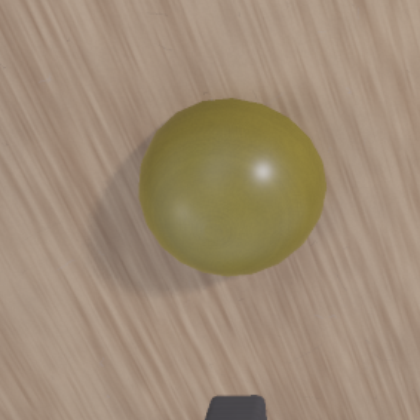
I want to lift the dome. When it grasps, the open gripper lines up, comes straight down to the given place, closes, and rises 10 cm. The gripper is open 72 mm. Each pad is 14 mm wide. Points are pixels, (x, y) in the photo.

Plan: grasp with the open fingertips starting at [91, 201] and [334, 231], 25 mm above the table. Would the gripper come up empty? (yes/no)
yes
